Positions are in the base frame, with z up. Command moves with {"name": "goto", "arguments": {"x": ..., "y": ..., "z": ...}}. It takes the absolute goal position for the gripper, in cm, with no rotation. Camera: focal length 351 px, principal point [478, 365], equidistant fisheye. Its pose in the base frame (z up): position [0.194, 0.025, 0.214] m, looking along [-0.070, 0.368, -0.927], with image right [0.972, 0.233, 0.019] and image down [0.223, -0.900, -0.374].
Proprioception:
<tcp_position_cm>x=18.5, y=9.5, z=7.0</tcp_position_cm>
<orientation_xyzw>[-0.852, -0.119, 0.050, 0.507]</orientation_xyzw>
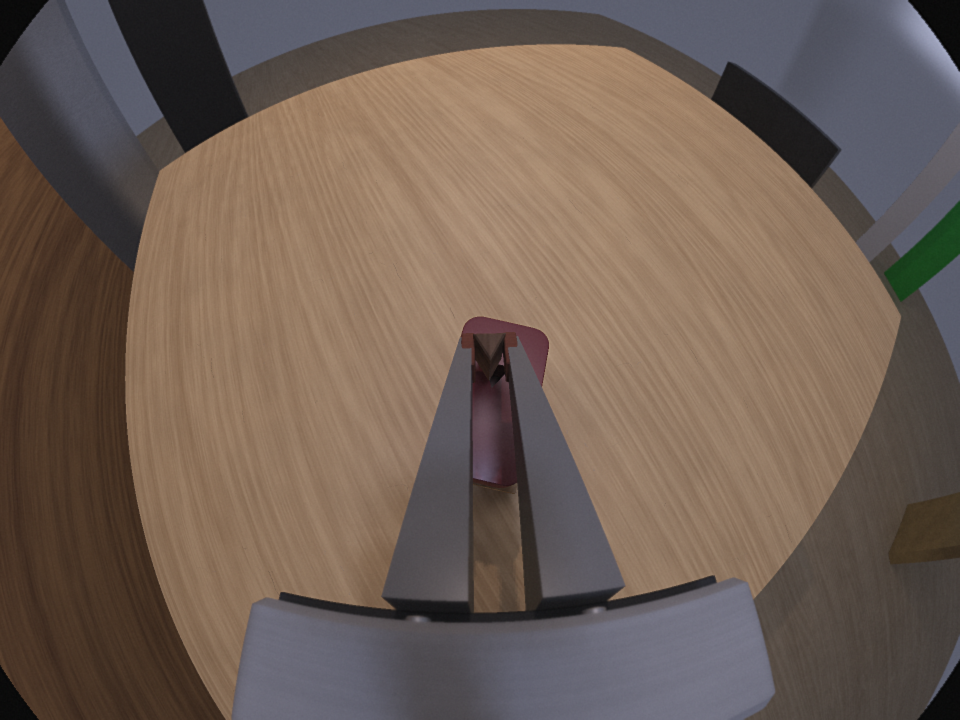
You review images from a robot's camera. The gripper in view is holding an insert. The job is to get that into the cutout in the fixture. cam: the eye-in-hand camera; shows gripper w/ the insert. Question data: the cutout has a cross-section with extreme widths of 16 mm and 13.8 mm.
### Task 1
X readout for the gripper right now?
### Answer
18.5 cm
